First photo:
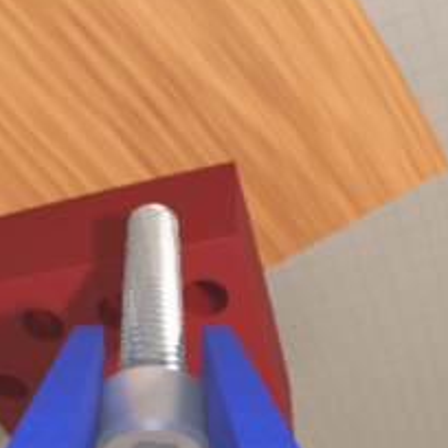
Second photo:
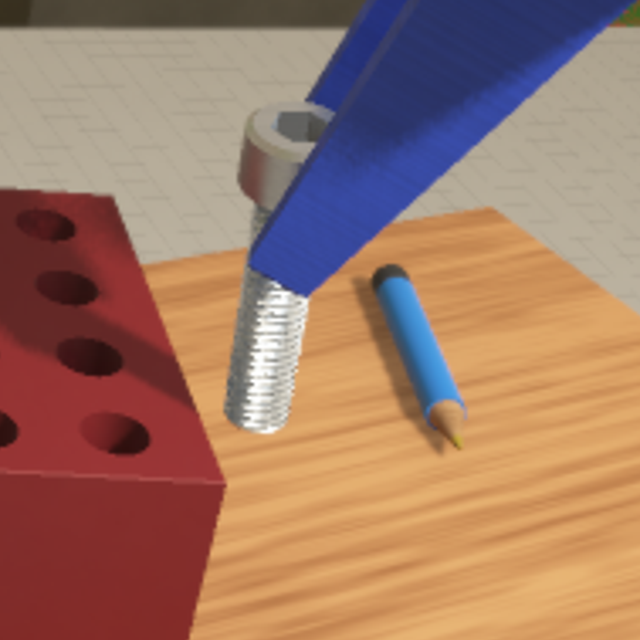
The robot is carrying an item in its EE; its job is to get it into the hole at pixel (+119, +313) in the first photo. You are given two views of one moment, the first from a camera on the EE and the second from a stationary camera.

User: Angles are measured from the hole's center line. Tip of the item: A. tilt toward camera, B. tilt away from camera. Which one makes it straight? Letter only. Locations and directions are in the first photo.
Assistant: B

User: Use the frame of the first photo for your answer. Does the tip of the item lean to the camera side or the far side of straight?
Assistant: It leans to the camera side, by 2.8°.

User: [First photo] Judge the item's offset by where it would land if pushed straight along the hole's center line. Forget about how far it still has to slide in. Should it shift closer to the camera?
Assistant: No

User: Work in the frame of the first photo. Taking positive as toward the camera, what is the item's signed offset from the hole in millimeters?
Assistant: +43 mm

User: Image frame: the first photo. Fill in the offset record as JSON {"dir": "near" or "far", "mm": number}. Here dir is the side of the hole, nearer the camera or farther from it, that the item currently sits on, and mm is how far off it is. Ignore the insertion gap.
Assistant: {"dir": "near", "mm": 43}

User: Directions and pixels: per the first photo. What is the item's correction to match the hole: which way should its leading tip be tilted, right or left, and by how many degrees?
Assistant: Right, 6.7 degrees

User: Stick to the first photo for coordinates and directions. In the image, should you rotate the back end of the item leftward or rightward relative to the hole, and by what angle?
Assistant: Leftward, 6.7°

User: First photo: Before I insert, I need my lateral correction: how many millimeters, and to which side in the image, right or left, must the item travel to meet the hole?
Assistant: 5 mm, left

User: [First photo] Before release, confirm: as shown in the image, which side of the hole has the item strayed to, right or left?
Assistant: Right

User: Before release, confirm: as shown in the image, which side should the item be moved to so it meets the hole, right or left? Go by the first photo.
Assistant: Left
